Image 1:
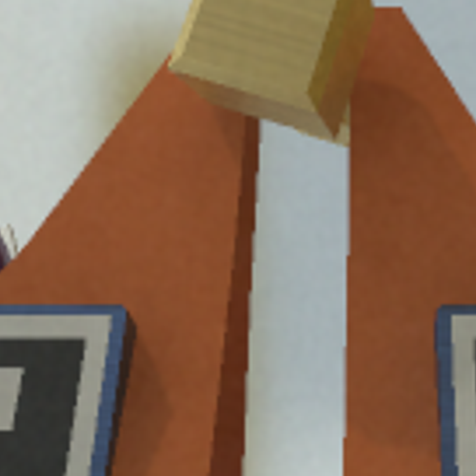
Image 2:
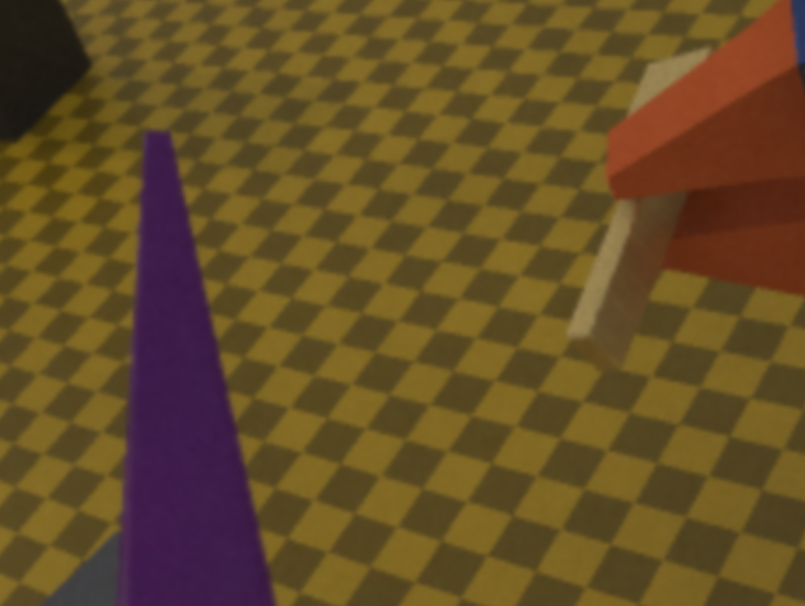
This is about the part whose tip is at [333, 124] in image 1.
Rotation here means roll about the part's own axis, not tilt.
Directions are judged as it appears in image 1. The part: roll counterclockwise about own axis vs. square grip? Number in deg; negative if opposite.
-17
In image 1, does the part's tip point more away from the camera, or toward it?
away
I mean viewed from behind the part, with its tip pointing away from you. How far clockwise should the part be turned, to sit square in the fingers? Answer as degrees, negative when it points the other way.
-17
